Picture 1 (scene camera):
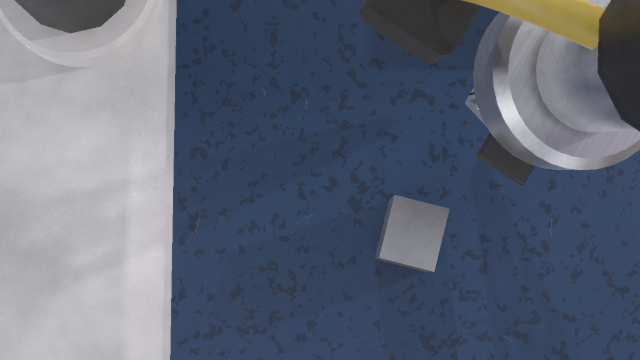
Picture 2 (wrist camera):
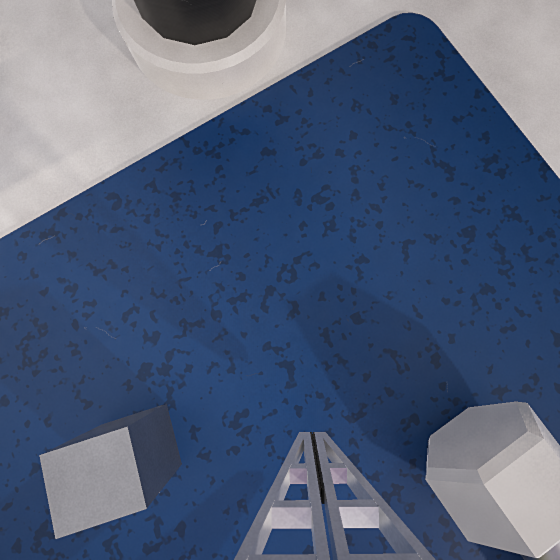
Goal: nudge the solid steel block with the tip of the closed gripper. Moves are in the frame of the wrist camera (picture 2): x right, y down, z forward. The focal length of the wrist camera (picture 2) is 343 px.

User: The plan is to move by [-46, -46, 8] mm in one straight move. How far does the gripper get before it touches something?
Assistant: All the way

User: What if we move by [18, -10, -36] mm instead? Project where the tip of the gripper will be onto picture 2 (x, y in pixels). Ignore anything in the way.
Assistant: [386, 460]

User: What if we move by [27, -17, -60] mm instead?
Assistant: [460, 484]

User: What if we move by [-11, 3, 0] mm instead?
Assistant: [285, 445]

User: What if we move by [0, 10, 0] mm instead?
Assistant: [312, 463]

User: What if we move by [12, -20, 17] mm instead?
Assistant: [336, 374]
